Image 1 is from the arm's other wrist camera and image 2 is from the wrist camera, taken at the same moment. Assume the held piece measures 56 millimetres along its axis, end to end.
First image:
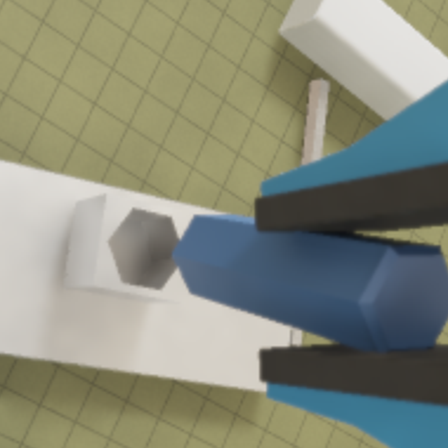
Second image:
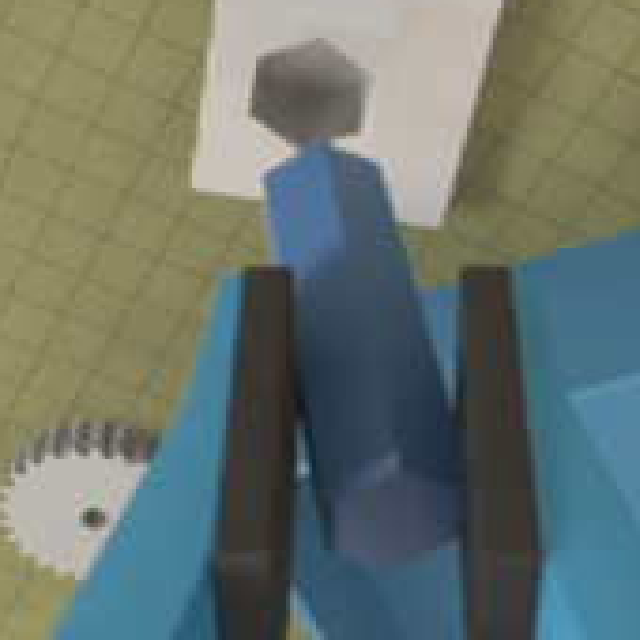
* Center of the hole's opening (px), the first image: [147, 249]
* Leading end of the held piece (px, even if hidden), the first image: [209, 253]
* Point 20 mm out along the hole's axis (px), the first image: [194, 243]
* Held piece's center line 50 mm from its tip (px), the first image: [385, 294]
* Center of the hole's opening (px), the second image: [310, 95]
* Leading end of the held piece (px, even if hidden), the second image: [320, 191]
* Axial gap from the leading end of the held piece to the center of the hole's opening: 24.4 mm
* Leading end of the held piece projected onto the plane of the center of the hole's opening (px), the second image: [325, 91]
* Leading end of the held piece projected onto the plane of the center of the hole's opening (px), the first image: [149, 259]
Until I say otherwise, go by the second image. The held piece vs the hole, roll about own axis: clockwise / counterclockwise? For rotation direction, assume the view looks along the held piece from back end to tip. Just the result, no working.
Counterclockwise
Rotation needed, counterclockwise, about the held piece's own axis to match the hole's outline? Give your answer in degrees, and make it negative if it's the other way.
-11
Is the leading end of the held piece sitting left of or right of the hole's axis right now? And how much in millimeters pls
Right, 2.1 mm
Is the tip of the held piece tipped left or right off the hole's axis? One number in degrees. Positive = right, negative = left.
-9
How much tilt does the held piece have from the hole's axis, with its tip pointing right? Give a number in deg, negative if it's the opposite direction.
-9
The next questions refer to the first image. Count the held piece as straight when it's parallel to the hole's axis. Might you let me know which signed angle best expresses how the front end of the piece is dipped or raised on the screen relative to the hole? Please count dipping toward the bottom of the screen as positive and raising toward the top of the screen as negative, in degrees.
-9°
